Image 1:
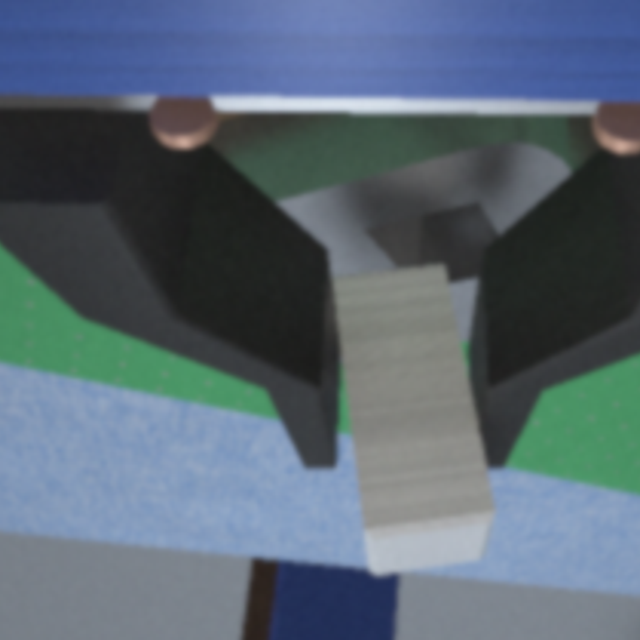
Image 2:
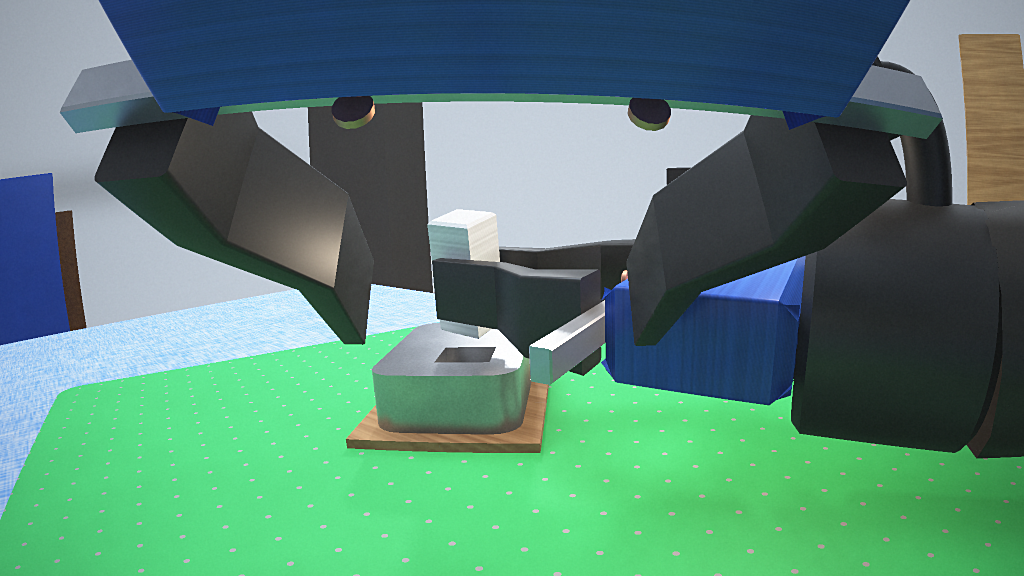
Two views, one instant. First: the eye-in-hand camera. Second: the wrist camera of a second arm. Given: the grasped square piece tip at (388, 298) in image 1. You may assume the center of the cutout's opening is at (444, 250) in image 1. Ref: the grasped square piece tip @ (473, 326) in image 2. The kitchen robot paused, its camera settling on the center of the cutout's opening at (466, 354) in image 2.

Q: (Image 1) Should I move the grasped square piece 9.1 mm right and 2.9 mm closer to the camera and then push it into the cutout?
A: Not yet. Tilt the grasped square piece's back end 12° left and 6° farther from the camera, pivoting on its tip. Turn it 27° counterclockwise, as seen from its back end. Then make that move, and push it straight in.
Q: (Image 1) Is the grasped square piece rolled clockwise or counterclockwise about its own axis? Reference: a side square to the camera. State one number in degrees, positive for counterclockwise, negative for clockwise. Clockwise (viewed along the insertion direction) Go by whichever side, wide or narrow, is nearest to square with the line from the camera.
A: -4
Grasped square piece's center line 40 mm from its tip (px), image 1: (424, 518)
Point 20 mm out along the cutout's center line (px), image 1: (439, 354)
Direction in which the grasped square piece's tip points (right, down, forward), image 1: [-0.15, -0.86, 0.49]
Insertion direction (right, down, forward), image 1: [0.05, -0.91, 0.41]
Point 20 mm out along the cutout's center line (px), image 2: (463, 303)
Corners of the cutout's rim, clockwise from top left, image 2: (445, 347), (496, 346), (489, 362), (433, 362)
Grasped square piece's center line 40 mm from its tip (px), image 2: (462, 229)
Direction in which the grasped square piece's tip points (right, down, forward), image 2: [0.07, 0.92, 0.39]
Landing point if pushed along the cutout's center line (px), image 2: (474, 347)
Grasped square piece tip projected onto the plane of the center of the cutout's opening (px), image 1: (392, 255)
